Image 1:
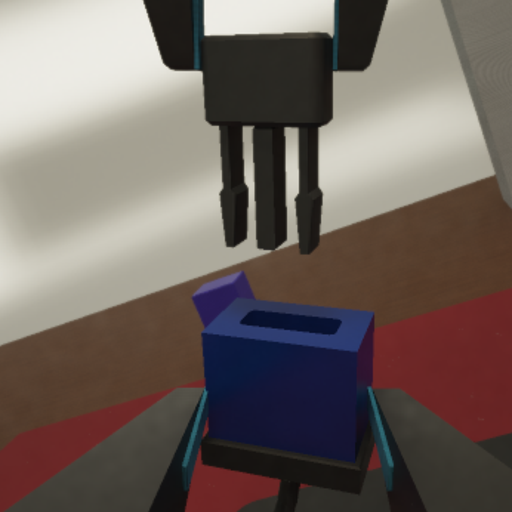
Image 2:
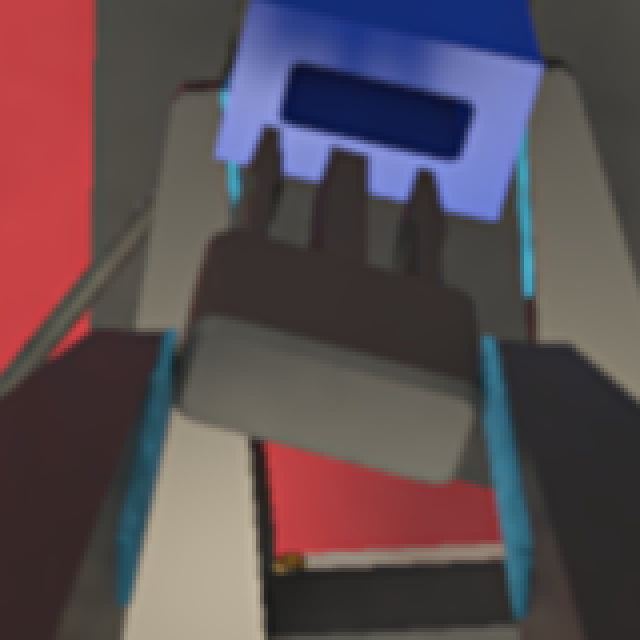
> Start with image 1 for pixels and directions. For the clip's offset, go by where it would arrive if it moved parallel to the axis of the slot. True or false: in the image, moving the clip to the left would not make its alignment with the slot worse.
False
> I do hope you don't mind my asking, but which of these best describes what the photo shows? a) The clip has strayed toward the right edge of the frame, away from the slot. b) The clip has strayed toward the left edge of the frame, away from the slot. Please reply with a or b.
b
